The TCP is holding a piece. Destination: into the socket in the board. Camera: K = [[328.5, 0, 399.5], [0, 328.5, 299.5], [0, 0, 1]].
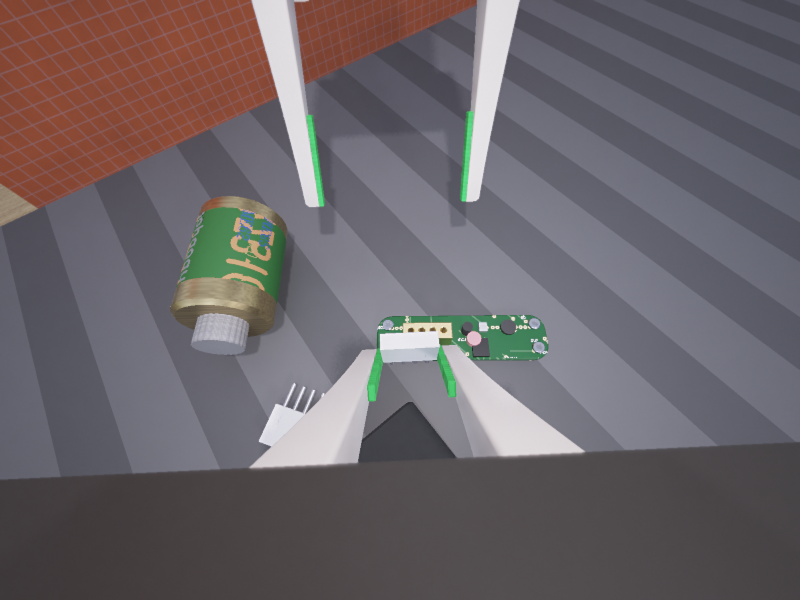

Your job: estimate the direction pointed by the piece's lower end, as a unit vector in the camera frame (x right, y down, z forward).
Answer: [0.03, 0.45, 0.89]
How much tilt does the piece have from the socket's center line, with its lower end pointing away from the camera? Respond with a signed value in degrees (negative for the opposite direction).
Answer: -1
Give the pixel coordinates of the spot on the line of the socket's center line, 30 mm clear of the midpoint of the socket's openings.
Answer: [429, 302]
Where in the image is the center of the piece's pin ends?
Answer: [409, 361]
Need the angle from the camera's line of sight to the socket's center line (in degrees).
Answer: 21
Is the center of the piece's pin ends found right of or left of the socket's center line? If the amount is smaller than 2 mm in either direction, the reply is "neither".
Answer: left
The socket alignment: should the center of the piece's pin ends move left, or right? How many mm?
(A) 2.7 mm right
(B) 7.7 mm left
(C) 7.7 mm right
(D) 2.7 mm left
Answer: C
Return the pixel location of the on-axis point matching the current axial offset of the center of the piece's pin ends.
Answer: [427, 327]
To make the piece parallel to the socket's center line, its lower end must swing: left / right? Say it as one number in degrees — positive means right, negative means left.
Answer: +1
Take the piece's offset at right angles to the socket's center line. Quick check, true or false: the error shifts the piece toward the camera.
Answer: True
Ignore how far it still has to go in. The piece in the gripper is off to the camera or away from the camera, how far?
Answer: To the camera, 16.5 mm.
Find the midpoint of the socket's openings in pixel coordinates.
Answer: [427, 330]
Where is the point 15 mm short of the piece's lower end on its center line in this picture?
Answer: [409, 351]
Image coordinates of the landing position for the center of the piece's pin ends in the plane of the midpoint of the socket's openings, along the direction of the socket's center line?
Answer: [409, 364]
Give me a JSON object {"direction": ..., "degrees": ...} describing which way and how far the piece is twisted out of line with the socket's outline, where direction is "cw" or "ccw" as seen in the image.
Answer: {"direction": "ccw", "degrees": 3}
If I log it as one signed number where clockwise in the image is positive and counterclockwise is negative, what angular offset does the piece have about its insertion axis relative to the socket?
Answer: -3°
